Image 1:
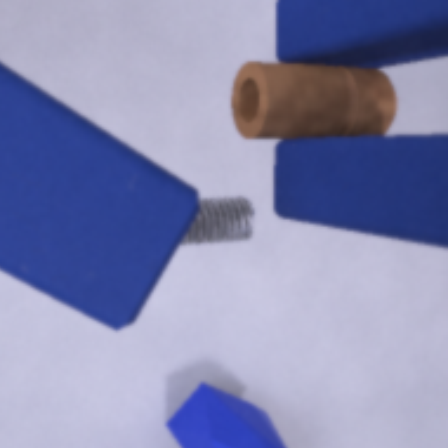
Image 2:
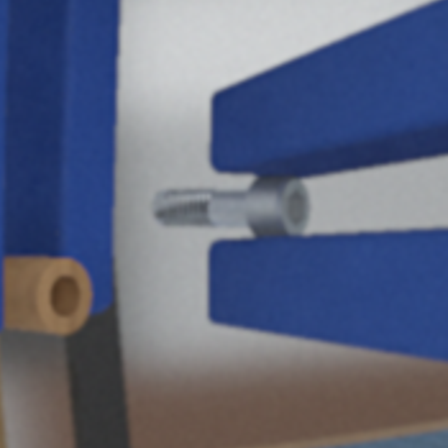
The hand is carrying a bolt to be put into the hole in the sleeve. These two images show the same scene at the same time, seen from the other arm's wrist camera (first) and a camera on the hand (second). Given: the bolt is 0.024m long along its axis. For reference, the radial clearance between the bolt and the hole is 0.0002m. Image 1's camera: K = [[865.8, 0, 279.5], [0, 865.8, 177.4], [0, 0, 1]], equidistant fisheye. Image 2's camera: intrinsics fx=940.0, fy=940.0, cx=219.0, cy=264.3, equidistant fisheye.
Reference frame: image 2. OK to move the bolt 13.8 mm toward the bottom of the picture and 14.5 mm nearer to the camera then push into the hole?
Yes. It's already straight, so go ahead.
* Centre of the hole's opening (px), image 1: (248, 100)
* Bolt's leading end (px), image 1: (245, 218)
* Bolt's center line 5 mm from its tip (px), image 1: (210, 220)
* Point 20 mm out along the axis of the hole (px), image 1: (118, 97)
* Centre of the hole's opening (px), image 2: (65, 296)
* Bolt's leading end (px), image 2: (163, 207)
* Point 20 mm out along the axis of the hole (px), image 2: (167, 302)
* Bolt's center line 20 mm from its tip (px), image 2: (271, 207)
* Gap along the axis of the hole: 6.8 mm
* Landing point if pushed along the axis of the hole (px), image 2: (131, 208)
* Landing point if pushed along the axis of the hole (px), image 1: (290, 216)
